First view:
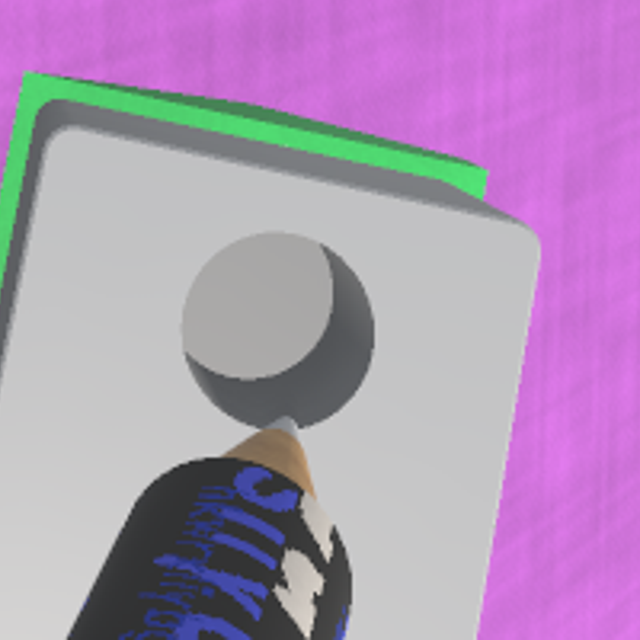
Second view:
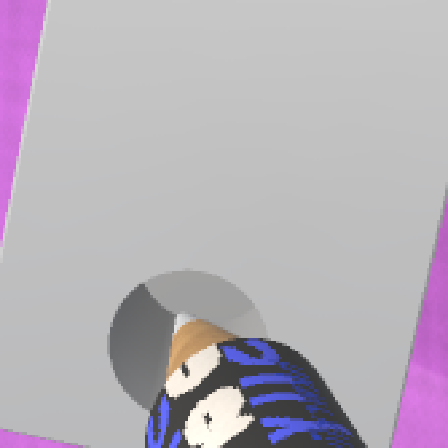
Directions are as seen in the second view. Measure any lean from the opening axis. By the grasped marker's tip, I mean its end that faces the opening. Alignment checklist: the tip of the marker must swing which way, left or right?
right
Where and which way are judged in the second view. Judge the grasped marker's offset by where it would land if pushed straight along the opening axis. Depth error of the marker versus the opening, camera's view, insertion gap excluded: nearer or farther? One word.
nearer
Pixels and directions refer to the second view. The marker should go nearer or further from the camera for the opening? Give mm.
Further, 7.4 mm.
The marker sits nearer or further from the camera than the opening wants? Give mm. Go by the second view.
Nearer, 7.4 mm.
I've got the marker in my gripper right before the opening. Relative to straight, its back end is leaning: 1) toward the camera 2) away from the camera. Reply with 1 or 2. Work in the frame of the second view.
1
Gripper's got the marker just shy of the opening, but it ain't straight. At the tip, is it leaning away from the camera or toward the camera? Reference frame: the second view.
Away
